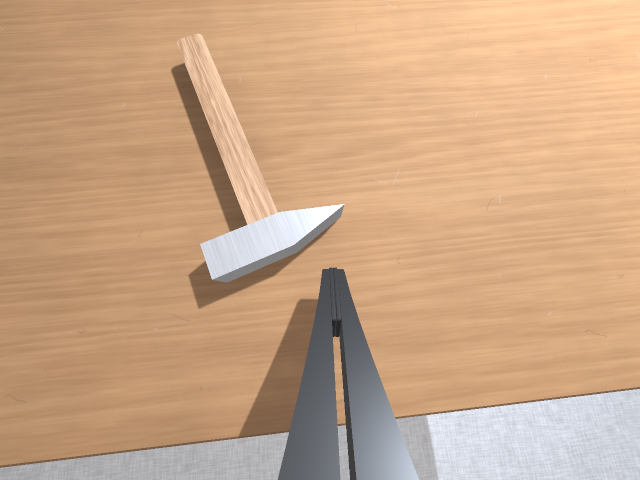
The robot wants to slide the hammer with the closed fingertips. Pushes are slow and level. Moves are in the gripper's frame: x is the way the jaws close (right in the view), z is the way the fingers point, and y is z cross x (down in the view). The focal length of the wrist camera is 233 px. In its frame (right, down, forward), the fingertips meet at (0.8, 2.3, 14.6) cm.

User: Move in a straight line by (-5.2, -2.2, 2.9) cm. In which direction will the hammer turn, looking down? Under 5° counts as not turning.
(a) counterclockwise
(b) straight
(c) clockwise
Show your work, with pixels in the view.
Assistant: The push goes from (332, 276) to (253, 221).
In the view, it goes mostly left.
The center of mass is at (262, 227). Projected to the push's height, it's at (260, 223).
The push's line passes through the center of mass.
Pushing left, through the center of mass, slides it with almost no turn.
Answer: b

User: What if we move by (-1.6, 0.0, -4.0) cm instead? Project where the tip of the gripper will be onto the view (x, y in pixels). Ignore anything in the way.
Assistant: (303, 336)

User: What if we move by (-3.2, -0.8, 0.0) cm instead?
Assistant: (279, 266)
